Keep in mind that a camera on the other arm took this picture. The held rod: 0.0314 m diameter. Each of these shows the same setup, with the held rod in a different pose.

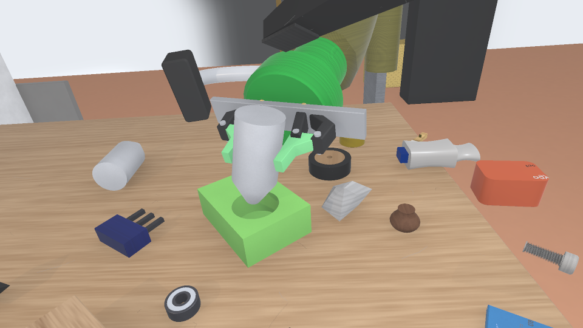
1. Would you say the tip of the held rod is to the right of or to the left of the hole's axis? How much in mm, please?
1 mm left
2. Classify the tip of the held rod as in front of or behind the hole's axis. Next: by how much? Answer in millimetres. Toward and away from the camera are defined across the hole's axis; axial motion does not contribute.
2 mm in front
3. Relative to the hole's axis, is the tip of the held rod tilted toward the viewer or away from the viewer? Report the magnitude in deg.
4.1° away

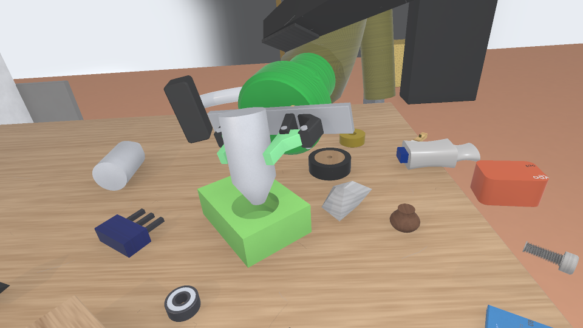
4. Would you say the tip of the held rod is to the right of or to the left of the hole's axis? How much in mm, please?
2 mm right
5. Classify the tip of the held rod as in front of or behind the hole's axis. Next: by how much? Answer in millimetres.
1 mm in front
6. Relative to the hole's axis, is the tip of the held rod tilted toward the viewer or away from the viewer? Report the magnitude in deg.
10.7° toward

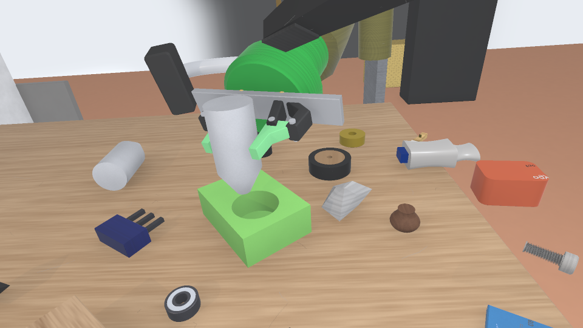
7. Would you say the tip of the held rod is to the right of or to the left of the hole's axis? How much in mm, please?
7 mm left
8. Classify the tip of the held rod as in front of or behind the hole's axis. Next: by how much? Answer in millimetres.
4 mm behind
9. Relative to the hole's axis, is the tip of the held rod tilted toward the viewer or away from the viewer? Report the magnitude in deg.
0.7° toward

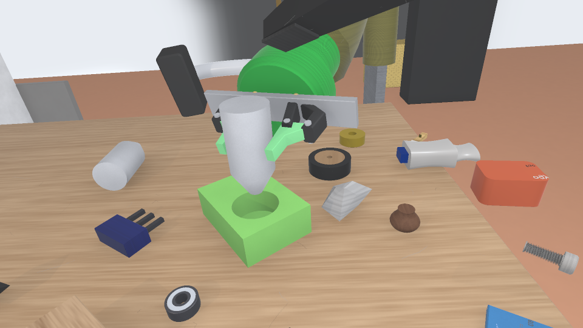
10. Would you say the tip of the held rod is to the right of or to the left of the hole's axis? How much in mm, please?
2 mm right
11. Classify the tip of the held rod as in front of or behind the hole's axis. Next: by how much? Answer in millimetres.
2 mm behind
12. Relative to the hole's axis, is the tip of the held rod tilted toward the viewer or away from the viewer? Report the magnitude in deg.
1.9° away

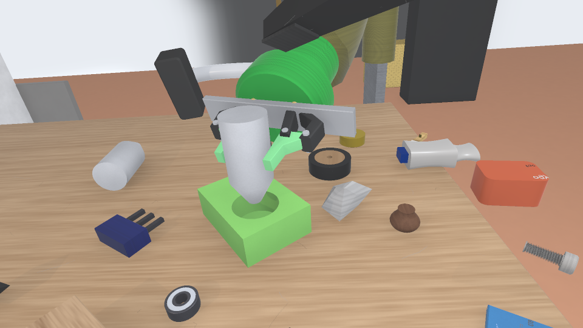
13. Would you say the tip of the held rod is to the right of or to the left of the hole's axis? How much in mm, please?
0 mm
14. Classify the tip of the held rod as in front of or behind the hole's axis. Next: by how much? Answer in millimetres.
0 mm
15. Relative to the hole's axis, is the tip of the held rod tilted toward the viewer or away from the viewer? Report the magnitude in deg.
0.0°

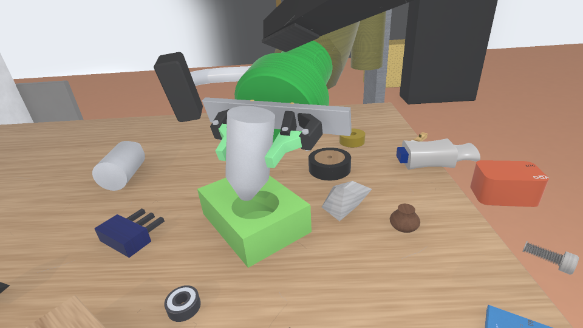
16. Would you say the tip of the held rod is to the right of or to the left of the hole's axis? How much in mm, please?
6 mm left
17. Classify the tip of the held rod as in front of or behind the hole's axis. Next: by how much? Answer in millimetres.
10 mm behind

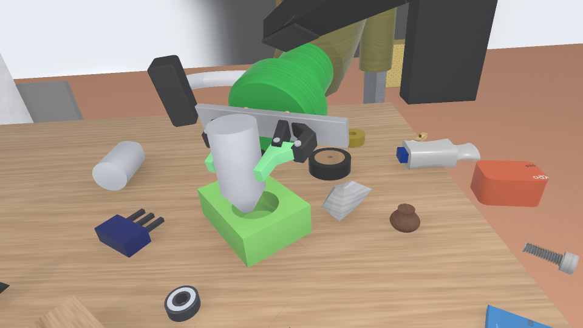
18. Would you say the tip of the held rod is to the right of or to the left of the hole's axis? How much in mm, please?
6 mm left
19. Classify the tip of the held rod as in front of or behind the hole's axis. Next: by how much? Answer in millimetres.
4 mm in front
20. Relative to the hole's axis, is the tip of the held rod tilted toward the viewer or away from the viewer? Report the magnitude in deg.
1.0° away

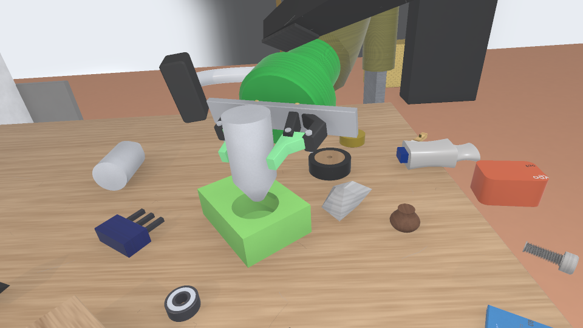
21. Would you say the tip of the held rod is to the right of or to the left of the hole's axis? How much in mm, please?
2 mm right
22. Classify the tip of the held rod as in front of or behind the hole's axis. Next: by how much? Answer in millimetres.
3 mm behind
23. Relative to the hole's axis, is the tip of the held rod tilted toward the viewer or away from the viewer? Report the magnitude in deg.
1.9° away
